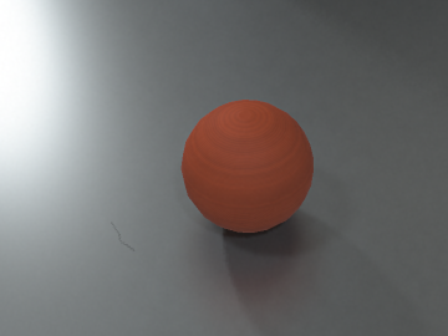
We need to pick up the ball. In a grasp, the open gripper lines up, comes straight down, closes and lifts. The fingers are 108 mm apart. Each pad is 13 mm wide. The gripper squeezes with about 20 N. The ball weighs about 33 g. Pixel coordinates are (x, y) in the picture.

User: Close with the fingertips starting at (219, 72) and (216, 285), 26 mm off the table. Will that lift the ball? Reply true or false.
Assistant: true
